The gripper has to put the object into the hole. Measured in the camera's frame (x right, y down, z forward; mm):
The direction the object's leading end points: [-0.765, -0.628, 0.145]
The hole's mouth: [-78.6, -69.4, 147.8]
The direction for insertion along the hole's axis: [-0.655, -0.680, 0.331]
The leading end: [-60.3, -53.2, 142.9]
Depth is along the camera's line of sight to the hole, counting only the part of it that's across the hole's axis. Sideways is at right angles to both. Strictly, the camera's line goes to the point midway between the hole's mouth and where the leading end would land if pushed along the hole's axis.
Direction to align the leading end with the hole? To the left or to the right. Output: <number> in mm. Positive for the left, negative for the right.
2.2
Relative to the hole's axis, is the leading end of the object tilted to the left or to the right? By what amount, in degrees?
7° left
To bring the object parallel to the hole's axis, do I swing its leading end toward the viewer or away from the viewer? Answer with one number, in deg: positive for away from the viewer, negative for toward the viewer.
10
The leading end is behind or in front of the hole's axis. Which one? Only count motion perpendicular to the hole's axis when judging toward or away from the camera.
Behind
